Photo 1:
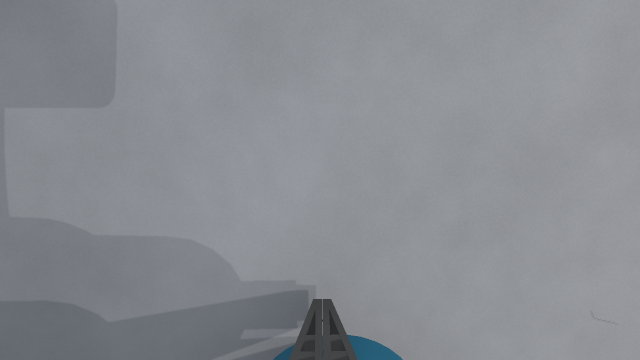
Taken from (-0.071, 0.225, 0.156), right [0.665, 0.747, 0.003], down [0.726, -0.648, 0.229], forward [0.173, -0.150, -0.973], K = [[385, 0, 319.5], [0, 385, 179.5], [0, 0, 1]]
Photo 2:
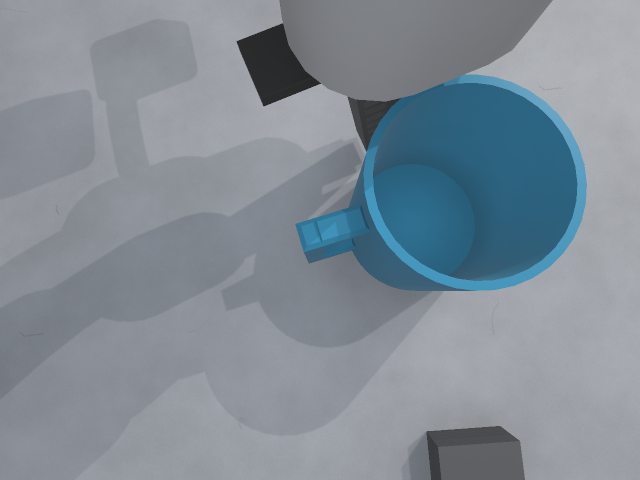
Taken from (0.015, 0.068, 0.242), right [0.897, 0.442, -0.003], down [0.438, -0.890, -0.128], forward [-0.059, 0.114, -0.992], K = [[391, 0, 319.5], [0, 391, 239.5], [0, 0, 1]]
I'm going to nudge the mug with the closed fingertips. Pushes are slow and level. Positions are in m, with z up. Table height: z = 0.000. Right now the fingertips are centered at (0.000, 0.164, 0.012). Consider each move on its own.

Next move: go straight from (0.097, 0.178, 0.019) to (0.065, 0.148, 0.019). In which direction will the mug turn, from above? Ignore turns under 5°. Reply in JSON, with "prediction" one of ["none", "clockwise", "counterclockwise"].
{"prediction": "none"}

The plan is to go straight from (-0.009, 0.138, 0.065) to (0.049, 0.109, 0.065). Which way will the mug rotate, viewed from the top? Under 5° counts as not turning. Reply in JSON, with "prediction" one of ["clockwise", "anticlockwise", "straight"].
{"prediction": "anticlockwise"}

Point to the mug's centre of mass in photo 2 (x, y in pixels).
(420, 213)

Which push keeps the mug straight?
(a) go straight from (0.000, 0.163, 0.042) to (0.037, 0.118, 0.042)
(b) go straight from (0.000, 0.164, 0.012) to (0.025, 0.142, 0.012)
(b)

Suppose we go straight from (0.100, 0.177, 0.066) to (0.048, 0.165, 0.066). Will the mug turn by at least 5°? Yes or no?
Yes

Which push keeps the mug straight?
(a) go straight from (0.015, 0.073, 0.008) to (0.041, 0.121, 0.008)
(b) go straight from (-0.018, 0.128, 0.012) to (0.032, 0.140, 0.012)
(a)
